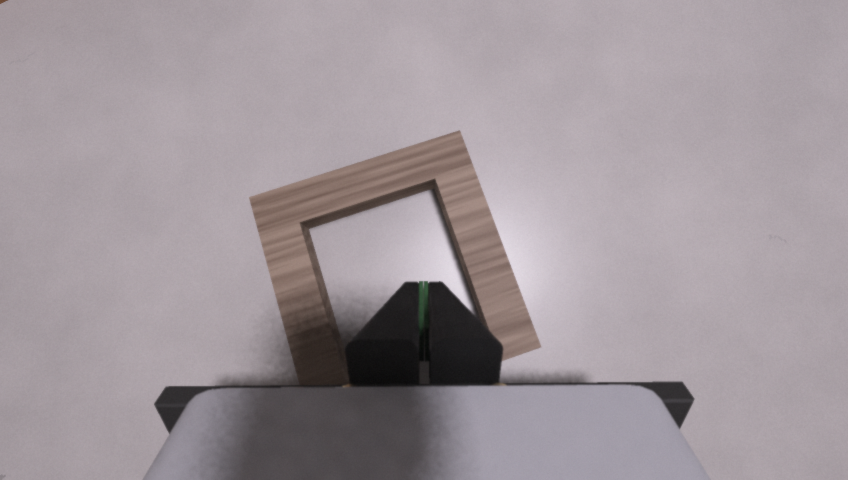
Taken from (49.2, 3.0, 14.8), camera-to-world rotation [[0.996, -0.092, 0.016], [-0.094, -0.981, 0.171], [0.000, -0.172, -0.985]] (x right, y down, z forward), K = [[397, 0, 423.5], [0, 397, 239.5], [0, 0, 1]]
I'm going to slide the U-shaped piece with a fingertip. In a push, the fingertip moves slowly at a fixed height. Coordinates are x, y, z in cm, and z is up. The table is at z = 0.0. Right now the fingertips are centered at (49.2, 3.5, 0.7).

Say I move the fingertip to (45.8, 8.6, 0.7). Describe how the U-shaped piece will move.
It slides along with almost no turn.

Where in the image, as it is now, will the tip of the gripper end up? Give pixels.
(319, 165)

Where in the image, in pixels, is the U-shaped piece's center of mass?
(385, 250)

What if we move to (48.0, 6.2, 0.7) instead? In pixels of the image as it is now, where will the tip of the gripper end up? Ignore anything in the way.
(382, 223)
